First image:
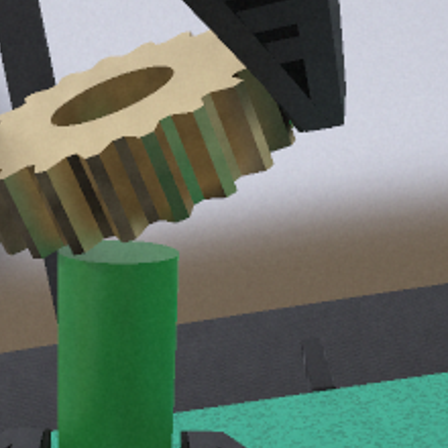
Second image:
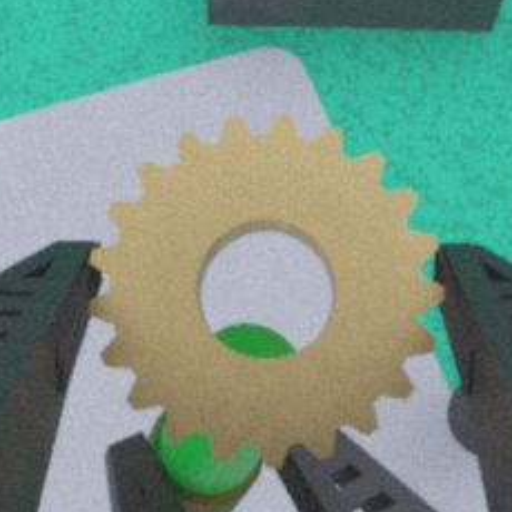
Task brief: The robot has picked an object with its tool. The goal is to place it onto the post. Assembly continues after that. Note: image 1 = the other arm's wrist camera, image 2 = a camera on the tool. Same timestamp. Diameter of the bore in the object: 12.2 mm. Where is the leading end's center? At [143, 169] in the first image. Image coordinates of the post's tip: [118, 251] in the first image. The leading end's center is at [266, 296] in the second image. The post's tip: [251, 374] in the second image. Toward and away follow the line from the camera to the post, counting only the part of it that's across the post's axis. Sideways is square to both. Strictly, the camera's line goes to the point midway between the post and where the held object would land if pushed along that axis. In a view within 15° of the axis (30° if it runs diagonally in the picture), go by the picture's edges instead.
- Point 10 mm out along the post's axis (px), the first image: [120, 142]
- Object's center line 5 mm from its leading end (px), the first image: [123, 122]
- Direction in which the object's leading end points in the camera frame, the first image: [0.38, 0.77, 0.51]
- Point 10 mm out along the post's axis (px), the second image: [277, 330]
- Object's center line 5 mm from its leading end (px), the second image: [265, 291]
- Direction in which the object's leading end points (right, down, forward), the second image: [-0.01, 0.15, 0.99]
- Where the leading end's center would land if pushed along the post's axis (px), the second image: [248, 328]
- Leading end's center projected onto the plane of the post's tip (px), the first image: [142, 242]

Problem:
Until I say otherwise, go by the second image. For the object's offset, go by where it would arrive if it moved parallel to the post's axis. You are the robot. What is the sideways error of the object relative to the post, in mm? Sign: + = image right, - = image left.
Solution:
-2.4 mm

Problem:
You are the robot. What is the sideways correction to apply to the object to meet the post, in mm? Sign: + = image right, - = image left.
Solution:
+2.4 mm

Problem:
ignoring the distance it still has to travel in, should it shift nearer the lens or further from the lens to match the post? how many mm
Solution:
nearer the lens, 4.3 mm

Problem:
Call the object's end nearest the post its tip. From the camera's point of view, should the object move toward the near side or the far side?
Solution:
Toward the near side.

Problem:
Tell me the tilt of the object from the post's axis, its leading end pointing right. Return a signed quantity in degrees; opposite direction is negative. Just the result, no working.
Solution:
2.2

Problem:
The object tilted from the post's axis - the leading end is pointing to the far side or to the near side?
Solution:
Far side

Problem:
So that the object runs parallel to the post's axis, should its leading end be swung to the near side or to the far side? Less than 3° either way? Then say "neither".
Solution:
Near side

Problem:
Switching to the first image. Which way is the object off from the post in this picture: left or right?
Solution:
right

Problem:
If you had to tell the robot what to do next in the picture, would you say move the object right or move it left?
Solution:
I'd say move it left.

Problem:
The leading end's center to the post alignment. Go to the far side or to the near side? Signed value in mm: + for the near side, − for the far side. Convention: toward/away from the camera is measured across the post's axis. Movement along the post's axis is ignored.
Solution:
4.4

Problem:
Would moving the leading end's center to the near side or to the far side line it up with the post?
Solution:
Near side
